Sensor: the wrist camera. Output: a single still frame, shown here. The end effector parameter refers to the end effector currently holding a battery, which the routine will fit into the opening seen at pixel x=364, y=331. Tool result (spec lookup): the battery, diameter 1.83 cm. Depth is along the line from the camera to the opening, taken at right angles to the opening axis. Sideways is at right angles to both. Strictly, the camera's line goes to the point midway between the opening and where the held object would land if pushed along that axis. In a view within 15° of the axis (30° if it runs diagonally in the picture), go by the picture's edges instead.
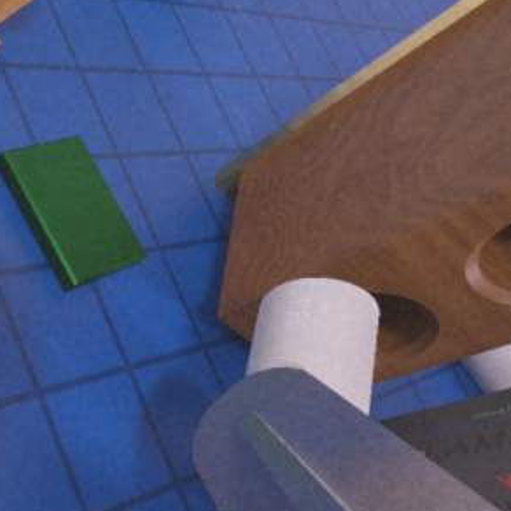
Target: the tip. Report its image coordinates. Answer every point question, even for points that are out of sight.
[316, 310]
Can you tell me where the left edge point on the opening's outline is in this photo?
[307, 331]
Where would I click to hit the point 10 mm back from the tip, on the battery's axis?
[310, 354]
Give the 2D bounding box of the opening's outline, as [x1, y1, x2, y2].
[307, 298, 427, 361]
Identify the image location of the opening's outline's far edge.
[362, 361]
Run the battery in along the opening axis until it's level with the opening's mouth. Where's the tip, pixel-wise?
[319, 270]
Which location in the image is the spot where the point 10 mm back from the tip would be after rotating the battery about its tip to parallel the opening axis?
[313, 354]
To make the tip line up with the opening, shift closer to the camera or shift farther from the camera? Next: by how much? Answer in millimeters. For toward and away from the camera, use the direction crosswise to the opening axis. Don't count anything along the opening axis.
Farther, 18.2 mm
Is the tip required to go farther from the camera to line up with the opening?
Yes
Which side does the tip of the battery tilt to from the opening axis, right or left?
Right
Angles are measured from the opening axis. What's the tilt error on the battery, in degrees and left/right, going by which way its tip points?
3° right
